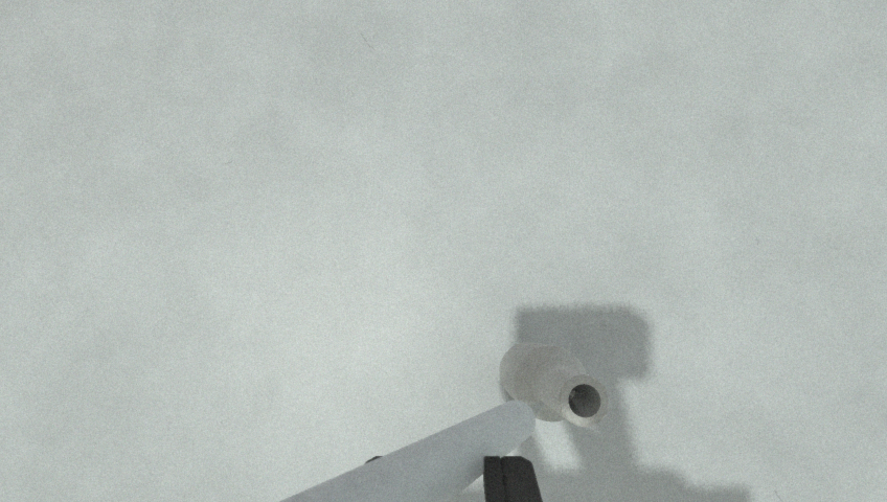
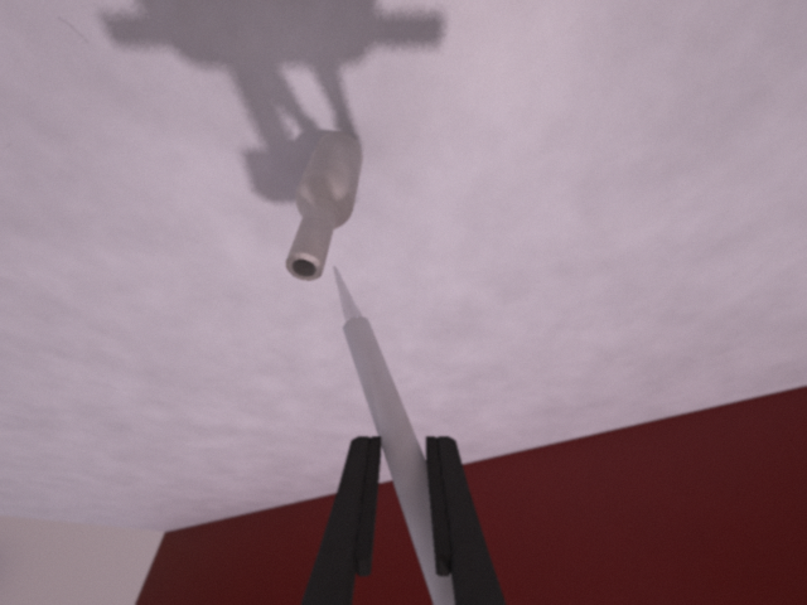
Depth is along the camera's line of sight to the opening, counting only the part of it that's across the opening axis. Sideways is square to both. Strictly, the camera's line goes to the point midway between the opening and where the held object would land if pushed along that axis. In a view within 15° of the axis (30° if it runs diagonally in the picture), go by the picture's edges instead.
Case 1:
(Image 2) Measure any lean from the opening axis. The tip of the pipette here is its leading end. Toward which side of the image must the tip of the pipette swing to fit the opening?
Right
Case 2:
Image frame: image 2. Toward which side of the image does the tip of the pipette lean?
Left
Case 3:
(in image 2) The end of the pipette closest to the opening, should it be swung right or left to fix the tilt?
It should be swung right.
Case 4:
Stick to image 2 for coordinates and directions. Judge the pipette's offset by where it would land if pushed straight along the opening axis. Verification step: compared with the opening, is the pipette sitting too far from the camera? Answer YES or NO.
NO
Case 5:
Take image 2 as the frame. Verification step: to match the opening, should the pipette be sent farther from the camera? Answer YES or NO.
YES
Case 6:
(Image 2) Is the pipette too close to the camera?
Yes.
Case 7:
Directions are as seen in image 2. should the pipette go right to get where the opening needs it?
no
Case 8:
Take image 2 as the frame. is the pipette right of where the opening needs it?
yes
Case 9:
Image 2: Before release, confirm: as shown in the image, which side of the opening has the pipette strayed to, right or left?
Right
